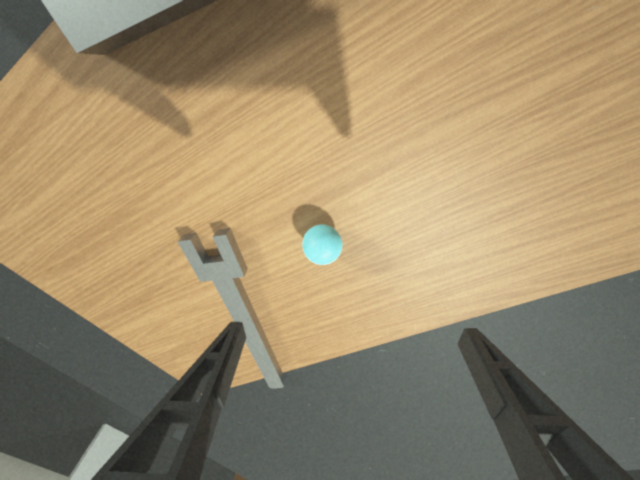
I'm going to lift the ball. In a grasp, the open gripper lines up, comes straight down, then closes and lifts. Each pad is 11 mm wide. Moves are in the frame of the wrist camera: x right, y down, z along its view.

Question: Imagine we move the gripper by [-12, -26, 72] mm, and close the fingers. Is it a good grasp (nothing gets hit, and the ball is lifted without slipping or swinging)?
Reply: No.

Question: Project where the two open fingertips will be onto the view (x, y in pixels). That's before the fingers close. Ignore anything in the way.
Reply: [257, 259] and [389, 262]
